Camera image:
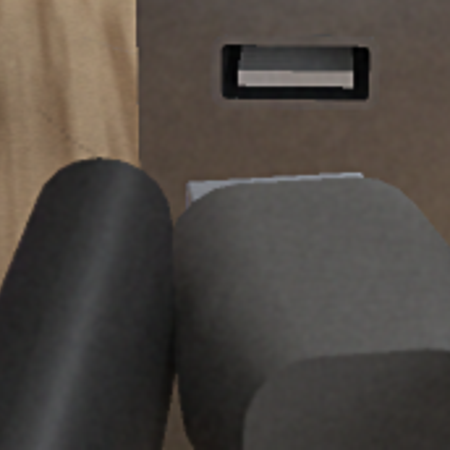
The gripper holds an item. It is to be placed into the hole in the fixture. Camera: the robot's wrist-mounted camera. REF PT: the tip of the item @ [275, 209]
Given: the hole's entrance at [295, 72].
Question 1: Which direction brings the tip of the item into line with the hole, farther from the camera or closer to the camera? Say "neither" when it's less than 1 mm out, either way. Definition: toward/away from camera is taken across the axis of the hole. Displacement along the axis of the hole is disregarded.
neither

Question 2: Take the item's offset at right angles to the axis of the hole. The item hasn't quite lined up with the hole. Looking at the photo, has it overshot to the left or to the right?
It has overshot to the left.

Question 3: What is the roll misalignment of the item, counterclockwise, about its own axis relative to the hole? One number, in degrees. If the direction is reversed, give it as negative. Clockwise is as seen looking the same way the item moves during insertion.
1

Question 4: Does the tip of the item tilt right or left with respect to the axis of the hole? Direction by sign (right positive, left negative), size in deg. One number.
-8

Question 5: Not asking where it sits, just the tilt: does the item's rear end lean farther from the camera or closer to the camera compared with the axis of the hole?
closer

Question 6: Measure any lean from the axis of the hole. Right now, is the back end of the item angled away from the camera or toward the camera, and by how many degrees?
Toward the camera, 14 degrees
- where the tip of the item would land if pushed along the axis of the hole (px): [286, 69]
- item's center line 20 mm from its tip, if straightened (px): [260, 386]
